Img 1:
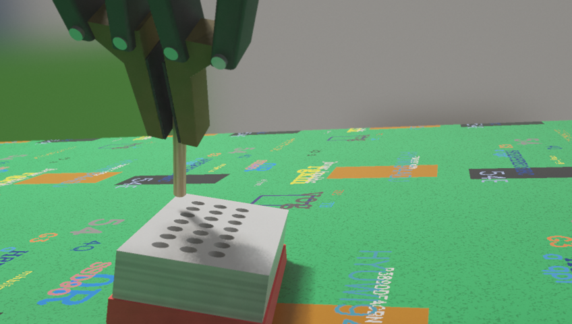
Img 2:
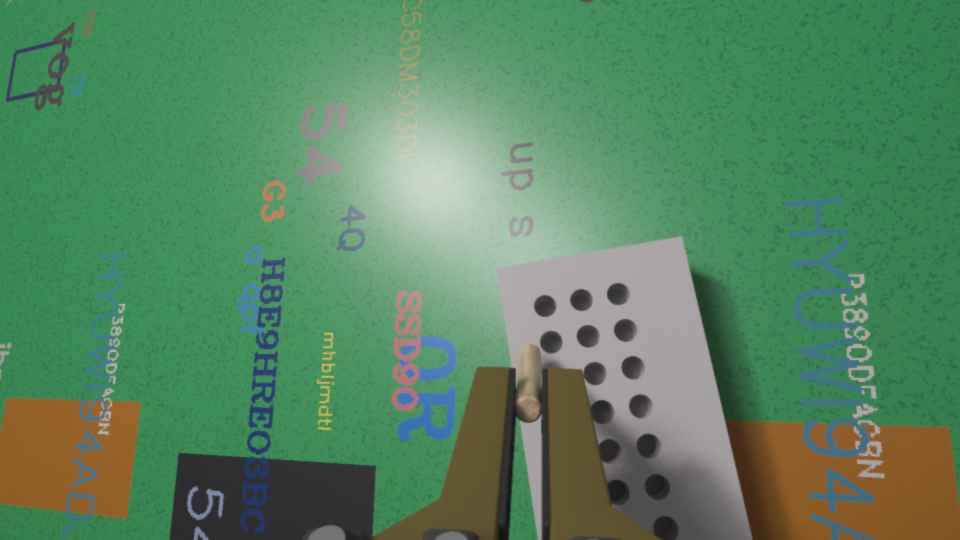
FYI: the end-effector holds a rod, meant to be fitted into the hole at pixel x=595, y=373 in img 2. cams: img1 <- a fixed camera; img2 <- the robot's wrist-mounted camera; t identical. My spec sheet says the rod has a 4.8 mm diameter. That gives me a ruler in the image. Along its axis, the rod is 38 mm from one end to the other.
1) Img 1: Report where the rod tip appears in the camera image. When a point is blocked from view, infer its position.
[179, 194]
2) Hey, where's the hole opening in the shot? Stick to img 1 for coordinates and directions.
[211, 218]
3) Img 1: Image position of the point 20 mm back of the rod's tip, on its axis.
[179, 149]
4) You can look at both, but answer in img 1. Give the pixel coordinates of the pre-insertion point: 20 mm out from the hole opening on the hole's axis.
[217, 166]
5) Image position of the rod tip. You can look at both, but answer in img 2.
[530, 353]
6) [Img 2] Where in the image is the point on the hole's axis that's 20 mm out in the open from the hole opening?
[600, 367]
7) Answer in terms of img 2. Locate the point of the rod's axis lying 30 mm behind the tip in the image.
[528, 394]
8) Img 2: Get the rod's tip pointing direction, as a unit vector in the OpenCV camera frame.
[0.09, -0.13, 0.99]
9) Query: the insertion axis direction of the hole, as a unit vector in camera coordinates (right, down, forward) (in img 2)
[0.13, 0.22, 0.97]
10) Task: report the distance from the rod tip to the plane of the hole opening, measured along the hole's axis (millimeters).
5 mm
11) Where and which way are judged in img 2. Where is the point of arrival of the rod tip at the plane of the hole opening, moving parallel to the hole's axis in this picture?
[531, 355]
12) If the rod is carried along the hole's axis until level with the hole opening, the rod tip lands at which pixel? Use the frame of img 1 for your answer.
[178, 208]
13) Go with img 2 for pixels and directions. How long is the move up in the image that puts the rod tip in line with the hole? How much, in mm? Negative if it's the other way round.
-4
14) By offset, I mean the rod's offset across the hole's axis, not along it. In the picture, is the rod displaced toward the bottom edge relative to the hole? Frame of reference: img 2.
No
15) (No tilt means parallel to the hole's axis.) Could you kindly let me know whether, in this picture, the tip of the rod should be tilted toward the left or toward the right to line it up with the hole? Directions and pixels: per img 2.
The tip should be tilted toward the right.
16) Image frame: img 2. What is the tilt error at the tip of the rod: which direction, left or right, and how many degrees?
Left, 2°
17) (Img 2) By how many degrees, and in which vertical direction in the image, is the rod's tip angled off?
20° up
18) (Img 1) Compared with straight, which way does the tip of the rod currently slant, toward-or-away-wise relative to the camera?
Away from the camera
